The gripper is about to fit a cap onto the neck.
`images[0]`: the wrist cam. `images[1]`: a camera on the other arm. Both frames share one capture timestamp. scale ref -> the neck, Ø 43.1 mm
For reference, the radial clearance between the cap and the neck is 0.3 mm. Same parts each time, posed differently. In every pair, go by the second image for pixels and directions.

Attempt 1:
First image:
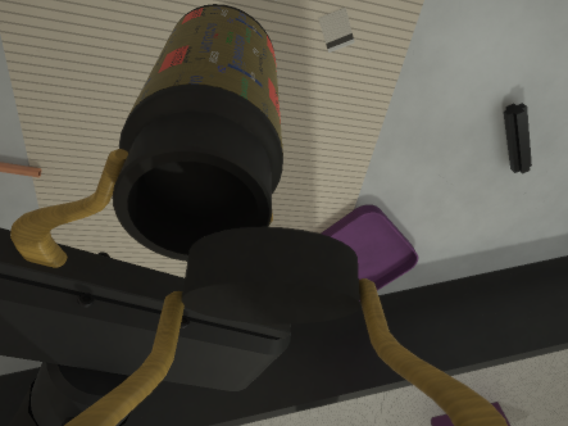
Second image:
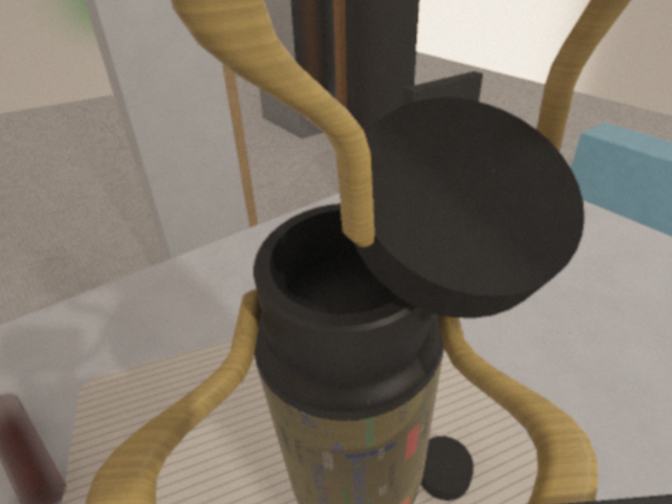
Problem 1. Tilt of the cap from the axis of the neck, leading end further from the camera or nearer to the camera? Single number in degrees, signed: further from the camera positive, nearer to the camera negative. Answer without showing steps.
21
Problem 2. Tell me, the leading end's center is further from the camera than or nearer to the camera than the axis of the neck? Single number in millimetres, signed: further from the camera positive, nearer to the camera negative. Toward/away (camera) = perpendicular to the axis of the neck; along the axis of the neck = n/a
4.6
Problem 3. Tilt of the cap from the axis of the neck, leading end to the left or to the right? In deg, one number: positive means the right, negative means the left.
-9
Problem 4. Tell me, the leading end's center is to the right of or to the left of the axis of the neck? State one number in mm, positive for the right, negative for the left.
24.1

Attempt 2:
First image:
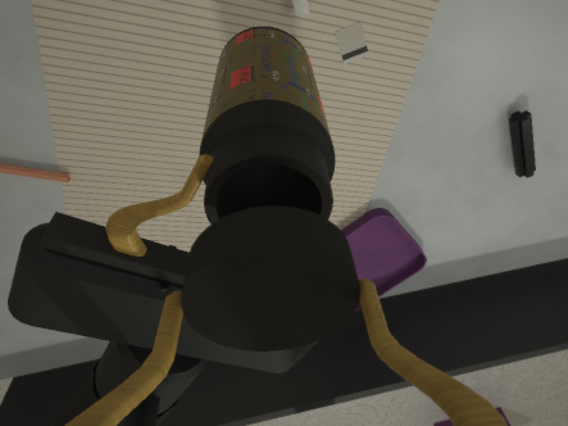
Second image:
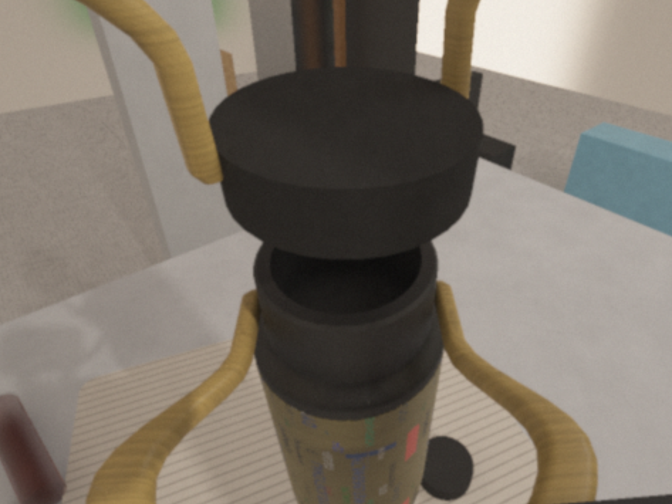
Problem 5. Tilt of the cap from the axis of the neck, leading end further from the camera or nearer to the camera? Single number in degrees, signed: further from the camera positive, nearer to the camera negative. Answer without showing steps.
0
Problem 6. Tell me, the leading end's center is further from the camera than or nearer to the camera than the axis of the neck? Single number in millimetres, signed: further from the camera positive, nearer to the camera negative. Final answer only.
-2.6
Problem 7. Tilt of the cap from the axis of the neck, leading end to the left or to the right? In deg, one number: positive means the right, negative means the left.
-1
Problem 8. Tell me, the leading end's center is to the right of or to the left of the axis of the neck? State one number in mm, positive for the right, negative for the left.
1.4

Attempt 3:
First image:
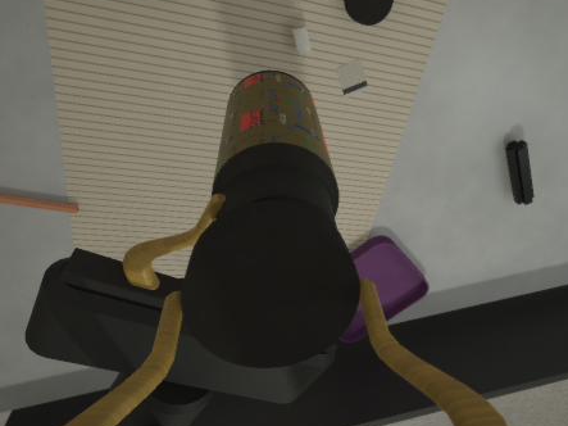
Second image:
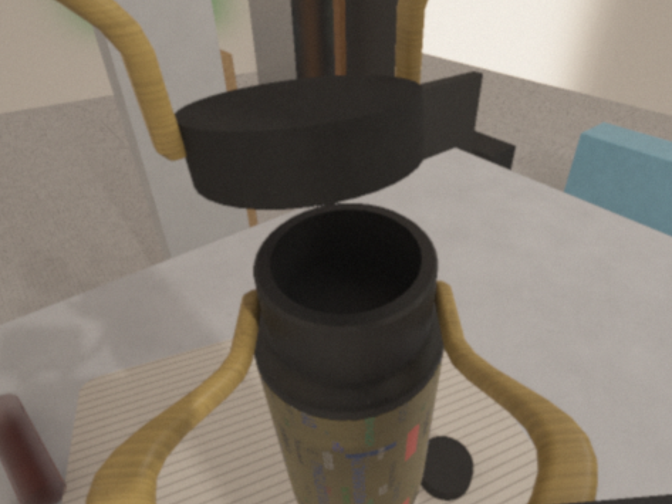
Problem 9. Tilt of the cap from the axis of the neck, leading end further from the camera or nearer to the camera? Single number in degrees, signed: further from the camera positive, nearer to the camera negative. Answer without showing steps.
-12
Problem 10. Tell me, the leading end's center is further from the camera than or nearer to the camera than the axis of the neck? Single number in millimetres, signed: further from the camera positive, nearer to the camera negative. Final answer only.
6.0
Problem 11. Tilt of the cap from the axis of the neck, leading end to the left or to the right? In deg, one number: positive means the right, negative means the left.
4
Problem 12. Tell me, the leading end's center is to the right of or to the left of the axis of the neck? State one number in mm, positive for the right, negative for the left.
-6.0
